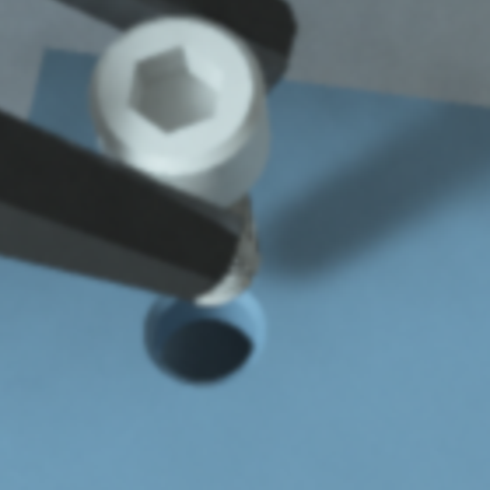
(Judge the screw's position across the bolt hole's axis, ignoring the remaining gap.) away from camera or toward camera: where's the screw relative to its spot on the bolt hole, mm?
away from camera, 3.7 mm
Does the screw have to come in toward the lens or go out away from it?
in
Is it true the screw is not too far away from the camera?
No
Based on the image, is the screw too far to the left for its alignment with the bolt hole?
No
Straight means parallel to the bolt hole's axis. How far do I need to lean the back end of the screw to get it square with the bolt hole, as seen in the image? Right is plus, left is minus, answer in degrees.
2°
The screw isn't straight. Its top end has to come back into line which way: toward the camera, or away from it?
away
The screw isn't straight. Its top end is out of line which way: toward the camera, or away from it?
toward
